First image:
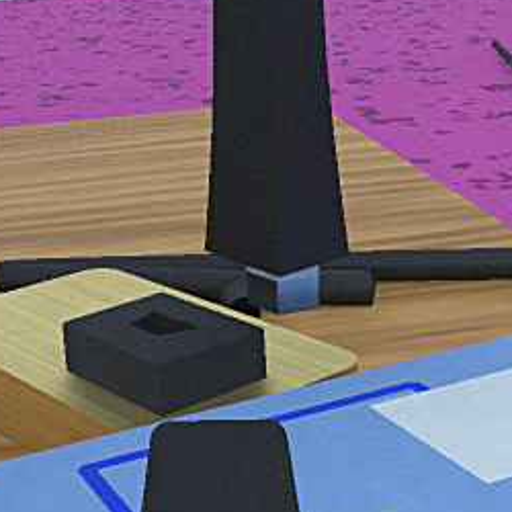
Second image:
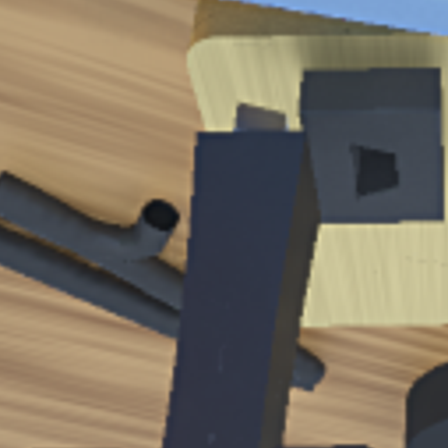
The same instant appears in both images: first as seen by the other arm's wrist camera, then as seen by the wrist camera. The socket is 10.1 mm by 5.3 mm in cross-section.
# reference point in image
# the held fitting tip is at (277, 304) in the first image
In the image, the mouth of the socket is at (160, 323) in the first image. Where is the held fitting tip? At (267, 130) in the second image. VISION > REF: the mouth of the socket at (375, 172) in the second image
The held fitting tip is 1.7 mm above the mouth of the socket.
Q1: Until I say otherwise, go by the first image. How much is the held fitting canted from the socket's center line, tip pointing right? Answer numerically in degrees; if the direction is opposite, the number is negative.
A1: -1
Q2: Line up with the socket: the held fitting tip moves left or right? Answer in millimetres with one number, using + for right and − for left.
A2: -15.1
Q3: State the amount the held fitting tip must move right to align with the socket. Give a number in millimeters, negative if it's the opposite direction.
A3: -15.1
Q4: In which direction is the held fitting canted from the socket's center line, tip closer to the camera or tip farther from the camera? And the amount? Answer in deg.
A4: 2° farther
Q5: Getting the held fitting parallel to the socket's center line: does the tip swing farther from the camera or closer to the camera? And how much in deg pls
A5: 2° closer
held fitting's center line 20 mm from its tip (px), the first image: (272, 151)
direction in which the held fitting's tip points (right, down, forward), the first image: [0.04, 0.97, 0.24]
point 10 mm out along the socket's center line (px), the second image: (372, 239)
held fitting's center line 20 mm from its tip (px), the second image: (248, 274)
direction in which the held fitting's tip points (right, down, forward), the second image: [-0.02, -0.78, 0.63]
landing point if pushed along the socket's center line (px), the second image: (269, 119)
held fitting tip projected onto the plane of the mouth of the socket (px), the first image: (278, 317)
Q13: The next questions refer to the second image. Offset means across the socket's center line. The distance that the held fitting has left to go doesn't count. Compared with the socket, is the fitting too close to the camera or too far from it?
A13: Too close
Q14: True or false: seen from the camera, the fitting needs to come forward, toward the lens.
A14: False
